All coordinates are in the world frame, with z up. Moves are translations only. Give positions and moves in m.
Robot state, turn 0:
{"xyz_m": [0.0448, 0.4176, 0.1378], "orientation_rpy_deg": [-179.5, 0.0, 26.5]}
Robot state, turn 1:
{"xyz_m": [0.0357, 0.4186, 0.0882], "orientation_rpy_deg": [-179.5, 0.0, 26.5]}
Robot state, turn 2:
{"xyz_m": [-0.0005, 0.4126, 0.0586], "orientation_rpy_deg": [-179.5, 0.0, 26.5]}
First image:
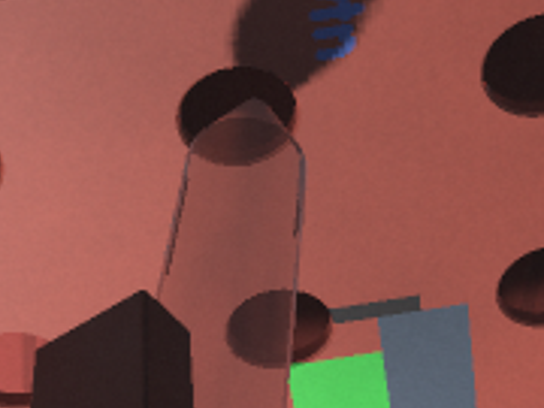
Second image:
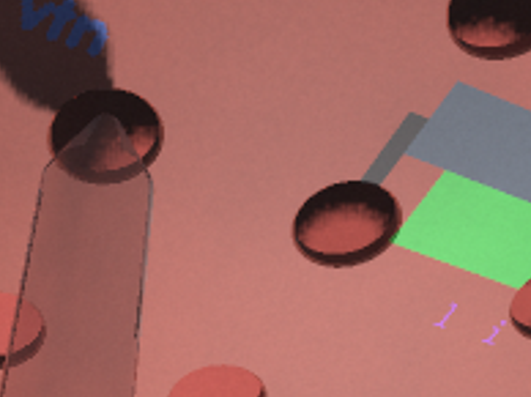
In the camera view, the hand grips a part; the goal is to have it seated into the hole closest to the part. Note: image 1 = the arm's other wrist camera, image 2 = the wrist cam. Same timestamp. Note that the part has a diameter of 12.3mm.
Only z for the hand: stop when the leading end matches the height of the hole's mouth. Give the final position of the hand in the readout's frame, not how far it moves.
[-0.0005, 0.4126, 0.0582]
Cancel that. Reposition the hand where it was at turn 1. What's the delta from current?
[0.0362, 0.0060, 0.0296]
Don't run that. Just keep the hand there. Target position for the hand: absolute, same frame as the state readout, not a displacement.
[-0.0005, 0.4126, 0.0586]
